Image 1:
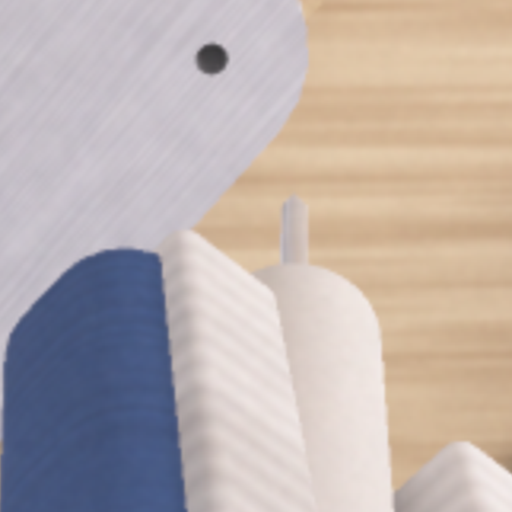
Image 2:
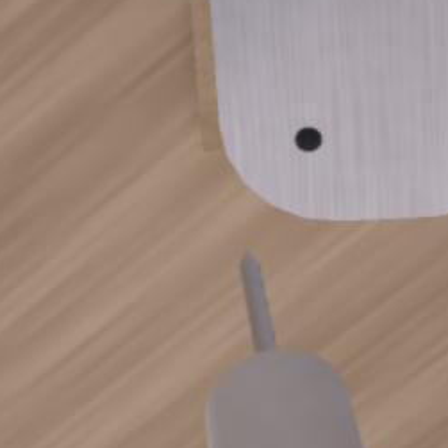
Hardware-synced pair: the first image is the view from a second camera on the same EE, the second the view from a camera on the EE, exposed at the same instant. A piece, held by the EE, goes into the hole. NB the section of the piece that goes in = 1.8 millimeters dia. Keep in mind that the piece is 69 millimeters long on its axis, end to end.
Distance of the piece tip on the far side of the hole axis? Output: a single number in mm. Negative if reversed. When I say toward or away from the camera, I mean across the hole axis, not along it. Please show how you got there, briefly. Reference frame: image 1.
Image 1: tip at (294, 195), hole at (211, 59)
Image 2: tip at (246, 251), hole at (308, 139)
Let g be the gap along the axis, d the offset away from image 1's camera, and s the offset to the right in image 1
s ≈ 4.3 mm
In image 1 it looks 10.4 mm out along the axis: 0.4 g + 0.91 d - 0.03 s = 10.4
In image 2 it looks 9.6 mm out along the axis: 0.43 g - 0.54 d + 0.72 s = 9.6
Solving: g = 19.1 mm, d = 3.2 mm
Answer: 3.2
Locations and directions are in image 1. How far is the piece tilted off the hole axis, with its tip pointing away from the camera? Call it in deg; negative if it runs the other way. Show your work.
If it were straight, the piece would be seen about 28° from end-on
It's seen about 22° from end-on
Its rear end leans 28 - 22 = 6° closer to the camera, so its tip points farther from the camera
Answer: 6
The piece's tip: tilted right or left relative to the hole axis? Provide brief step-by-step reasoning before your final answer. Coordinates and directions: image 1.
Tip at (294, 195)
20 mm back along its center line: (292, 316)
If it were straight, that would be at (324, 342)
The difference has a component of 26.7 px left
At about 15.98 px/mm, that's 26.7 / 15.98 = 1.7 mm
Its rear end leans asin(1.7 / 20) = 5° that way, so its tip points right
Answer: Right
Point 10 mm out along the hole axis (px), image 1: (219, 113)
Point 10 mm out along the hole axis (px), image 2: (307, 187)
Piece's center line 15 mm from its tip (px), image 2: (265, 346)
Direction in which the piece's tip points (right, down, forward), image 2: [-0.14, -0.33, 0.93]
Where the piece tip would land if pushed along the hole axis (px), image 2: (254, 153)
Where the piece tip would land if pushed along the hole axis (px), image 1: (271, 85)
